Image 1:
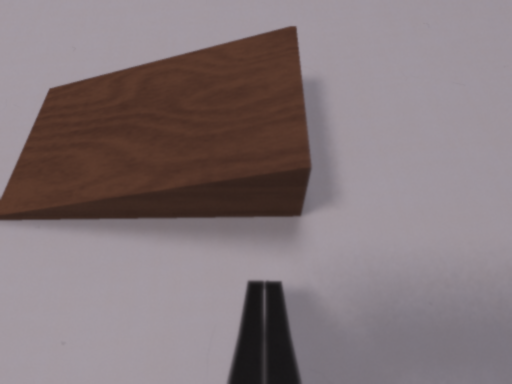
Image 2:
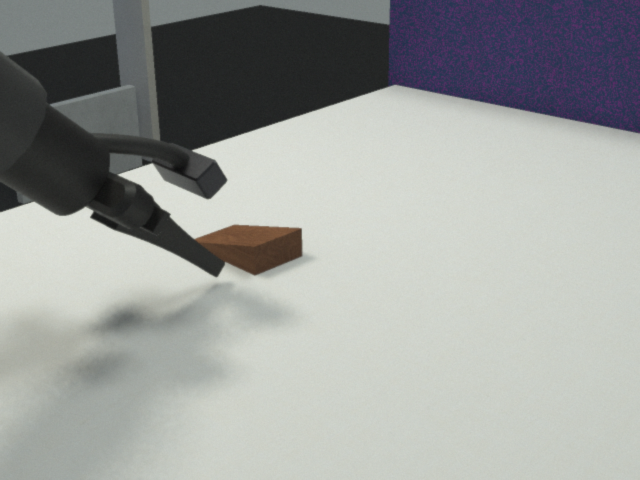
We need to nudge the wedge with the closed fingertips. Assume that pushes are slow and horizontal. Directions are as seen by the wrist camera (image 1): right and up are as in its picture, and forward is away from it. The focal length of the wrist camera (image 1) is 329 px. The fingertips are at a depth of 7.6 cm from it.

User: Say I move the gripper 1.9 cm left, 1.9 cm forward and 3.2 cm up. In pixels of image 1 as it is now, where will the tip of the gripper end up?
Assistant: (197, 171)

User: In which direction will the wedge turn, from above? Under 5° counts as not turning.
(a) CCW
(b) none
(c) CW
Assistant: b
